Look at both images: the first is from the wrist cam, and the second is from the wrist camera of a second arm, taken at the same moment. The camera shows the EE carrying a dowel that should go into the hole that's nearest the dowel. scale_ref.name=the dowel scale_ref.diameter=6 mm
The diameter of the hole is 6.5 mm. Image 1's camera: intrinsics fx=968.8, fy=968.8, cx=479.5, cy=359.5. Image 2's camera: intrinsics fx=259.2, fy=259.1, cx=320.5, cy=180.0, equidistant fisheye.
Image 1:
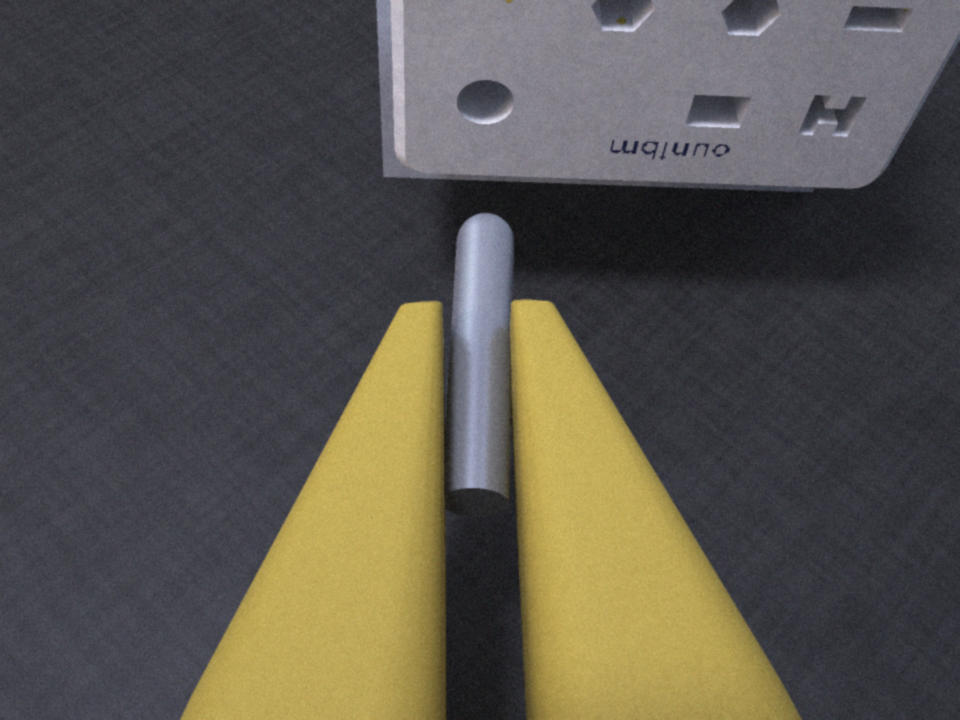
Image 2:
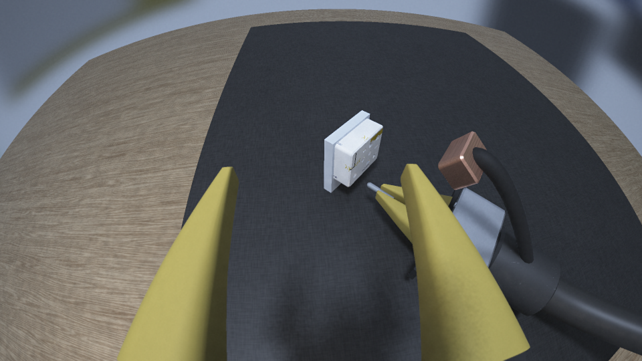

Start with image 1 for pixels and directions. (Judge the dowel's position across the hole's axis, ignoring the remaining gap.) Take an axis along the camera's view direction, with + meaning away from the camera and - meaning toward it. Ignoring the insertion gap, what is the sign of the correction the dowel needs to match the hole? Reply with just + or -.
-
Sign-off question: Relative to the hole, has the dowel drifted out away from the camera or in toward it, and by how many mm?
Out away from the camera, 2 mm
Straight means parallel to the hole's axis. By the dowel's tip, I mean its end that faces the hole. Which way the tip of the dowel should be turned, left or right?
It should be turned to the left.
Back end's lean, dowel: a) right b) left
b
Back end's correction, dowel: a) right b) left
a
